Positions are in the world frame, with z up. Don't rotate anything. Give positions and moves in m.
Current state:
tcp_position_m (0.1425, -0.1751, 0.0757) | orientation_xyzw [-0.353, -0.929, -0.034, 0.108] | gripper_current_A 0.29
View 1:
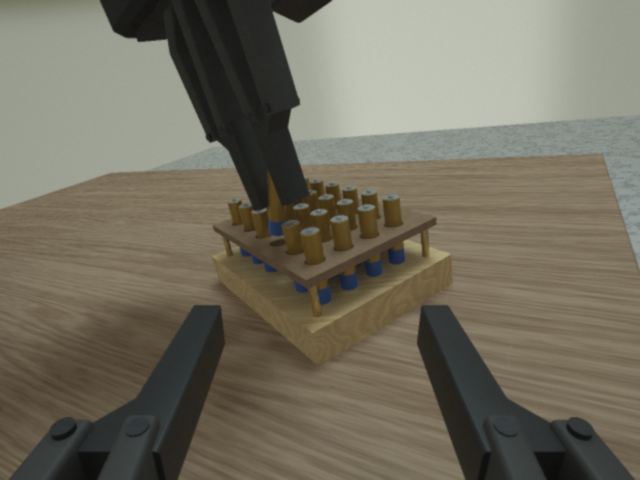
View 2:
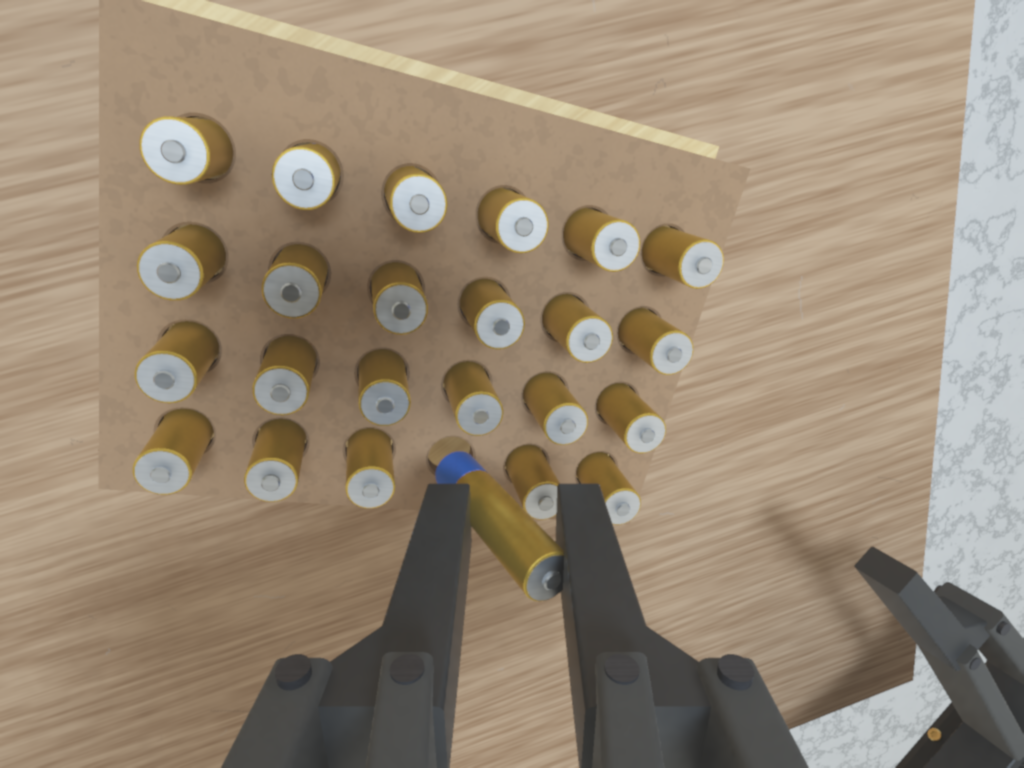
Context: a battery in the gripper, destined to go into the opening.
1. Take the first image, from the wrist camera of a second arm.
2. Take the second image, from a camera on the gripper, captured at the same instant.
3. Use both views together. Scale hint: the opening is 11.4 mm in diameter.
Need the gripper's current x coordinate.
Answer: 0.1425 m
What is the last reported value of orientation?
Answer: [-0.353, -0.929, -0.034, 0.108]
